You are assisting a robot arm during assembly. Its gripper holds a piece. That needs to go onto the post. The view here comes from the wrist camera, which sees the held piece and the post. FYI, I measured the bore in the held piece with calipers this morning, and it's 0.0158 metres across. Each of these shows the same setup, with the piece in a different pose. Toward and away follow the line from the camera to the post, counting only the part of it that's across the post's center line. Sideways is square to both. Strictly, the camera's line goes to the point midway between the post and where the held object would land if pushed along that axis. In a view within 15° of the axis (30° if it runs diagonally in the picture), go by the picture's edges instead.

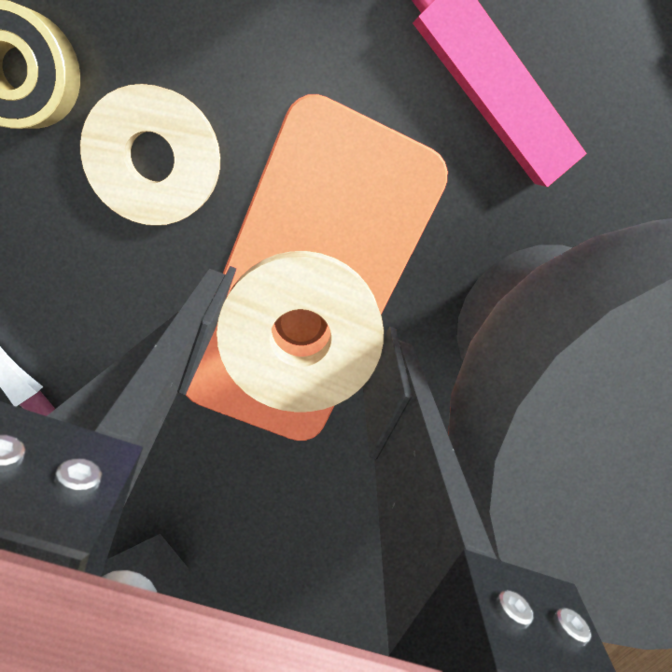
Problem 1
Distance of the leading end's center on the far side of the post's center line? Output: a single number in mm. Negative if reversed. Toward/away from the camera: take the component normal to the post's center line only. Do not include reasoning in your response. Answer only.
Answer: 0

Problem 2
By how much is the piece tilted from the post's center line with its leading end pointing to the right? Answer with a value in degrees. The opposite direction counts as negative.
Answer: 0

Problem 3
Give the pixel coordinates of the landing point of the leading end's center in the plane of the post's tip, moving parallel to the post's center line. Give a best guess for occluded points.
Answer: [301, 323]

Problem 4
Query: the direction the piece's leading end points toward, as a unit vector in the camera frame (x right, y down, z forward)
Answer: [-0.03, -0.35, 0.94]

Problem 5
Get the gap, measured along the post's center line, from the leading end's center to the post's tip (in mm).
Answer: 5

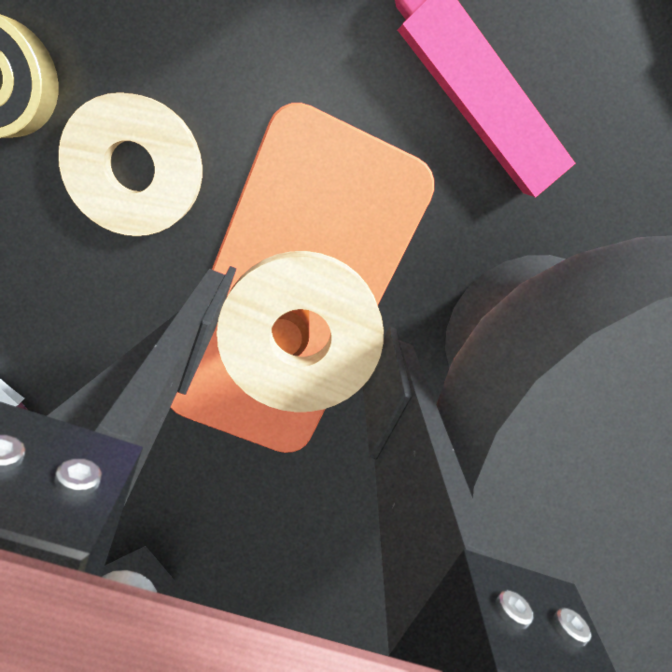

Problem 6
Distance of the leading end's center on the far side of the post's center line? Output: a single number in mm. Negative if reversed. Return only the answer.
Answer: -3

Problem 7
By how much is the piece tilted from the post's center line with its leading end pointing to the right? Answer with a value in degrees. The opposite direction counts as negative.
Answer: 0

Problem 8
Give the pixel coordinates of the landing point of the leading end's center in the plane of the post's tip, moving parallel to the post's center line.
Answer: [301, 328]

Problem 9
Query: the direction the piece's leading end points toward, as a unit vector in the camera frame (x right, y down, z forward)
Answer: [-0.03, -0.35, 0.94]

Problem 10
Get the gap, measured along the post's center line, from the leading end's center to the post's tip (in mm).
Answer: 0

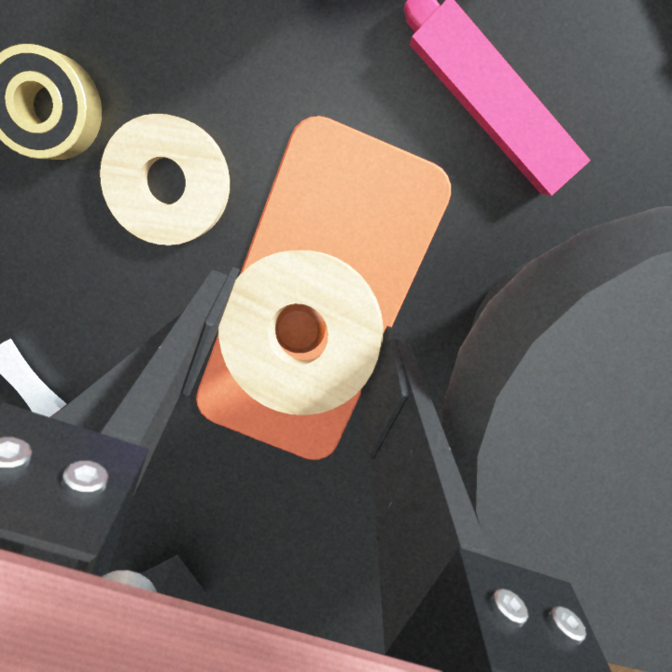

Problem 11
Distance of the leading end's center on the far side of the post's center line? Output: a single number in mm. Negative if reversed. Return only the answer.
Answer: -2

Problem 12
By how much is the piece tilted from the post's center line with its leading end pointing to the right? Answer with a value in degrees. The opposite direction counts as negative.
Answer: +9

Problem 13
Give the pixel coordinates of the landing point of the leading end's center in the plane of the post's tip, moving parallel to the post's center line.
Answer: [305, 324]

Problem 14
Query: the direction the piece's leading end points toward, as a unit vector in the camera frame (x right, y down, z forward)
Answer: [0.18, -0.14, 0.97]

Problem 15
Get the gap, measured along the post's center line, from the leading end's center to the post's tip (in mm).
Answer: 6

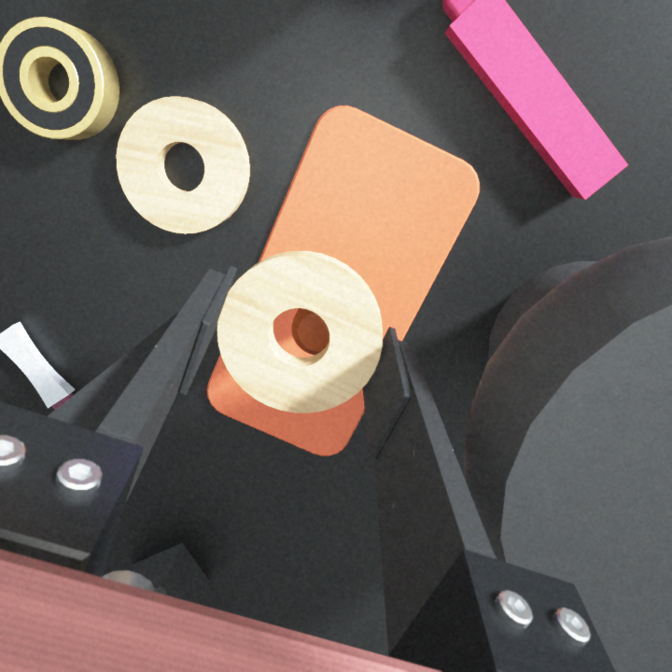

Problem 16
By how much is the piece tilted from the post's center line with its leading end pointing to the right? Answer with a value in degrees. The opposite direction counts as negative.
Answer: 0

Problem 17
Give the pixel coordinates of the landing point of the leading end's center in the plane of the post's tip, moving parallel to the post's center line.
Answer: [302, 327]

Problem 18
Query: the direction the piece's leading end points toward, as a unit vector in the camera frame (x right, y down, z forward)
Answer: [0.07, -0.31, 0.95]

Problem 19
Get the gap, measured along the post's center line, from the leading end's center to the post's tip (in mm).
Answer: 2

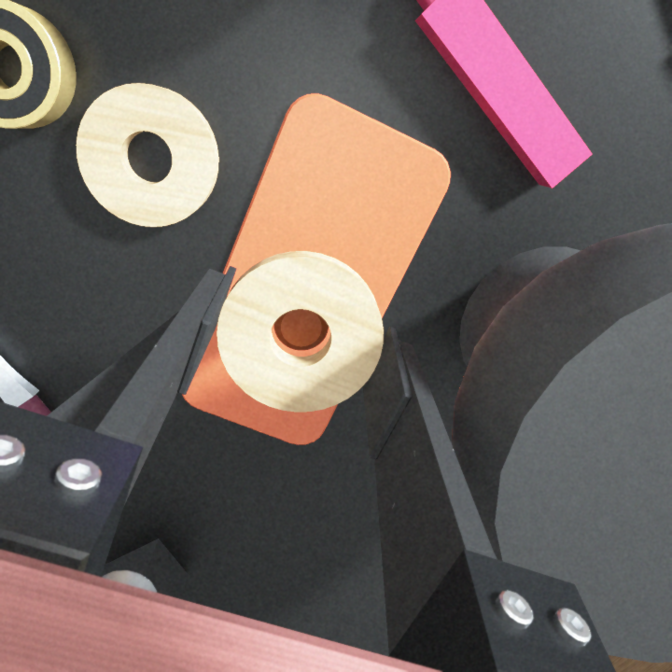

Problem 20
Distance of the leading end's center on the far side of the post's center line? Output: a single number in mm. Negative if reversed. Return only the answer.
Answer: 0

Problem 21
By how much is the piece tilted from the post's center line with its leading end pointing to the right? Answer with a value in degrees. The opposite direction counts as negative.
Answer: 0

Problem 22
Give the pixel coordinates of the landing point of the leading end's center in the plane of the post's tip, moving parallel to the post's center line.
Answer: [301, 327]

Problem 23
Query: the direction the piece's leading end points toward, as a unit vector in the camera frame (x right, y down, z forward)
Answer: [-0.03, -0.35, 0.94]

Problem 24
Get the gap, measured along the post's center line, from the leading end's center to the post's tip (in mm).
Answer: 1

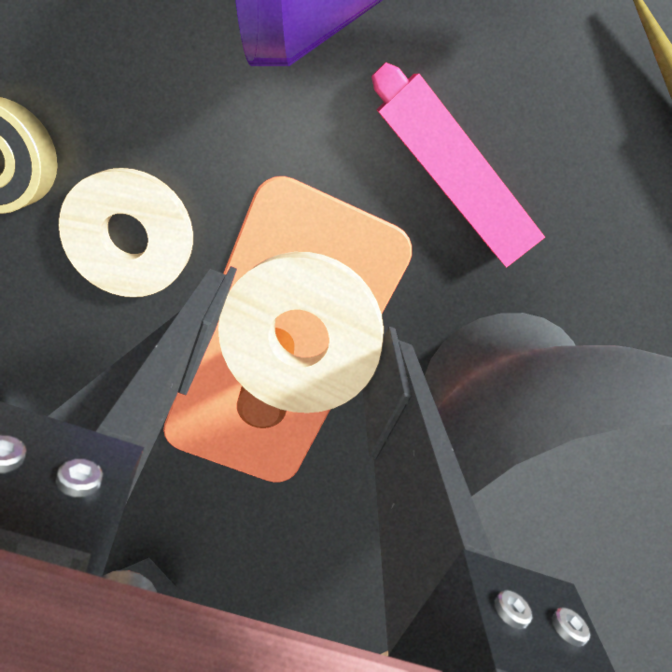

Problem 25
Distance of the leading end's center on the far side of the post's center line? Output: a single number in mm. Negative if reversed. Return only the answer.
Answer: -30

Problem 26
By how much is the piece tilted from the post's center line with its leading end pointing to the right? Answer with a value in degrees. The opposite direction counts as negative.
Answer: +9

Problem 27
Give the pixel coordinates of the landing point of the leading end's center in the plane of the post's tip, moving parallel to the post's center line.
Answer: [304, 323]

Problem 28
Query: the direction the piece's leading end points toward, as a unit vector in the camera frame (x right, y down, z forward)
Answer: [0.14, -0.34, 0.93]

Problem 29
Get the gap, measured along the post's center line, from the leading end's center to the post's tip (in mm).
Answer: 4

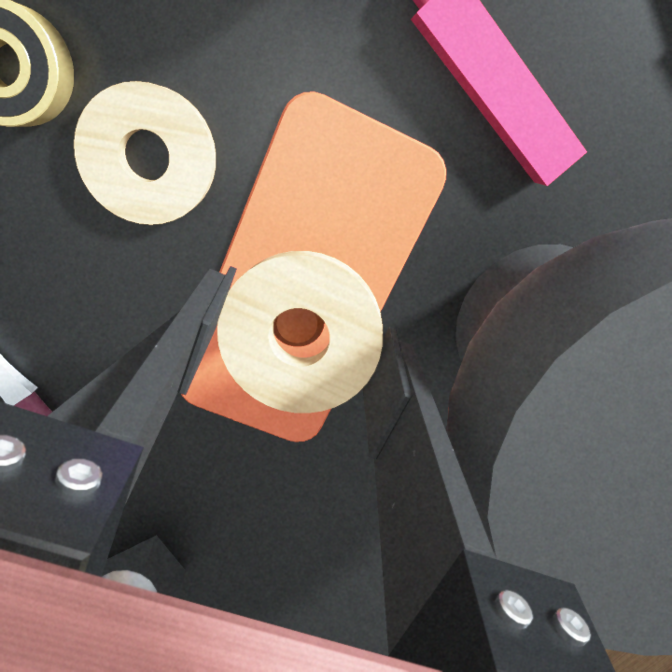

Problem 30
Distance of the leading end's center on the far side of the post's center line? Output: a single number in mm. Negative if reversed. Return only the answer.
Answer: +1

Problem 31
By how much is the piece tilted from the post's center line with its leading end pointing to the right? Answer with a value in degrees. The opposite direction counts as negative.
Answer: +6

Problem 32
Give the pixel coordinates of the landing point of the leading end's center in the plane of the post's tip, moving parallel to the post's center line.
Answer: [302, 326]

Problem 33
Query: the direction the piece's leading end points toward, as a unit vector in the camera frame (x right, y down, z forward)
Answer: [0.08, -0.30, 0.95]

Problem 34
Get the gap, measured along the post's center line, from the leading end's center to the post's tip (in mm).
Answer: 3

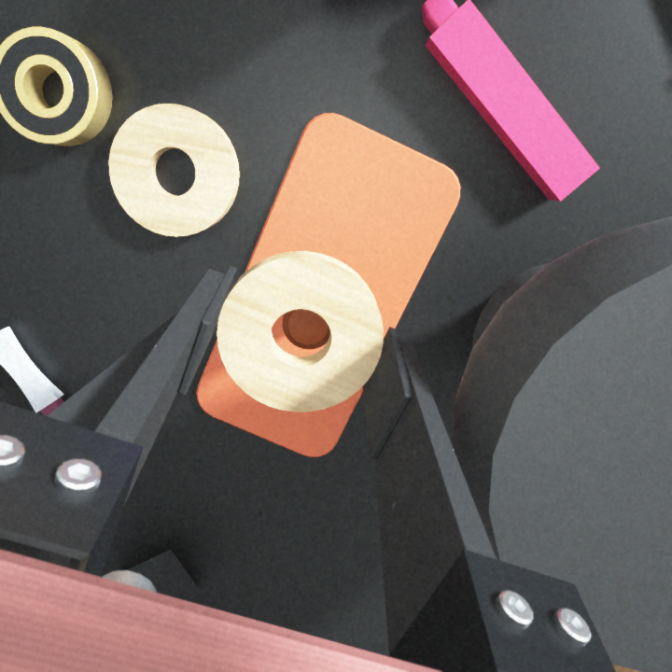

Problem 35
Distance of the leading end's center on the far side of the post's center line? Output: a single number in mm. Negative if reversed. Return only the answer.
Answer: 0

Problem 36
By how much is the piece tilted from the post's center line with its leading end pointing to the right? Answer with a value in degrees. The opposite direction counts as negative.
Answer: -5

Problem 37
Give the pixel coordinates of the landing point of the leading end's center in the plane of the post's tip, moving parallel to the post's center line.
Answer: [303, 323]

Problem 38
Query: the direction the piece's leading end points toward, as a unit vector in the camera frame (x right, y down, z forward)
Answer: [-0.03, -0.35, 0.94]

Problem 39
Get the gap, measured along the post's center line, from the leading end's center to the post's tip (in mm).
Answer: 6
